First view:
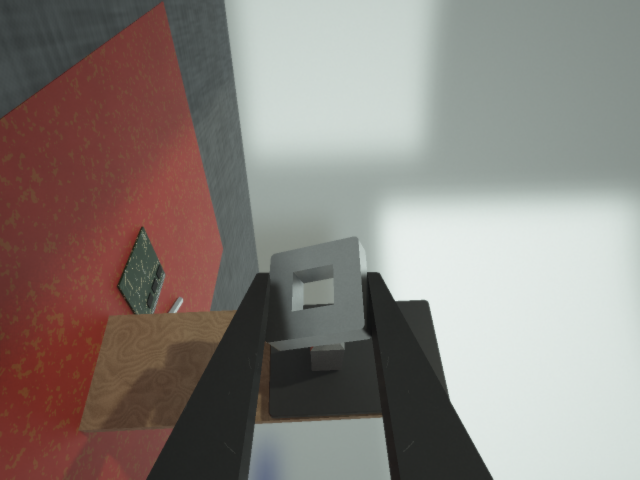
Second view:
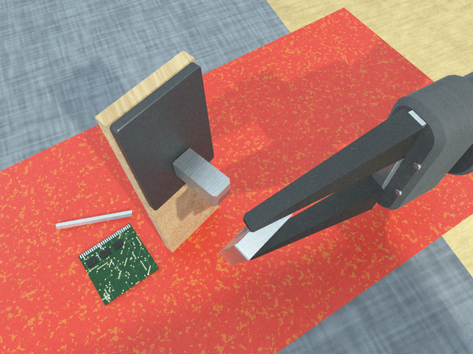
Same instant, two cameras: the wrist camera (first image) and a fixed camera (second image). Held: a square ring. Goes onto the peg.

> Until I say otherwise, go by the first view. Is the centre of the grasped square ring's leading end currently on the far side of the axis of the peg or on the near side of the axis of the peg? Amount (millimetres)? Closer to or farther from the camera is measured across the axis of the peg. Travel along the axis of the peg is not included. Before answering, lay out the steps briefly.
The first view: leading end at x=322, y=298, peg at x=326, y=332
The second view: leading end at x=248, y=226, peg at x=223, y=194
Let g be the gap along the axis, d the offset away from the first view's camera, and s the offset to the right in the first view
s ≈ -2.3 mm
In the first view it looks 13.9 mm out along the axis: 0.34 g + 0.94 d + 0.02 s = 13.9
In the second view it looks 24.4 mm out along the axis: 0.94 g - 0.14 d - 0.32 s = 24.4
Solving: g = 26.0 mm, d = 5.4 mm
Answer: 5.4 mm to the far side
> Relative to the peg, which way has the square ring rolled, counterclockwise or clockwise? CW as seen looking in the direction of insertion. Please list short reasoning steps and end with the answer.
Across its leading end, its midline runs from x=279, y=306 to x=368, y=290
Matched to the peg, that would run from x=279, y=307 to x=368, y=288
So it's rolled about 2° clockwise
Answer: Clockwise
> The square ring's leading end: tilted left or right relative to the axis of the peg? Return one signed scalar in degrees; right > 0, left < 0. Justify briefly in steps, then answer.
Leading end at x=322, y=298
10 mm back along its center line: x=313, y=288
If it were straight, that would be at x=322, y=288
The difference has a component of 8.9 px left
At about 2.46 px/mm, that's 8.9 / 2.46 = 3.6 mm
Its back end leans asin(3.6 / 10) = 21° that way, so its leading end points right
Answer: 21
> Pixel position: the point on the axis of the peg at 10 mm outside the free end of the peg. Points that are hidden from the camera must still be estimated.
x=327, y=324
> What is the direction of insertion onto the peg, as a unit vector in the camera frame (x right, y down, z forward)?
[0.00, 0.55, 0.84]
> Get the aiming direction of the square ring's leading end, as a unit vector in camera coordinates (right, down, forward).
[0.36, 0.52, 0.77]
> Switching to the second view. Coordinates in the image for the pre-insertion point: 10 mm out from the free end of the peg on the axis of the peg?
x=235, y=203
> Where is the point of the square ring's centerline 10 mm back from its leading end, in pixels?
x=259, y=238
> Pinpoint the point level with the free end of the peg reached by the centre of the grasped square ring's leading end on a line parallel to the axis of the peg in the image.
x=217, y=201
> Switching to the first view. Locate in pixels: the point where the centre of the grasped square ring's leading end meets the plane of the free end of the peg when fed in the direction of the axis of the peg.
x=322, y=321
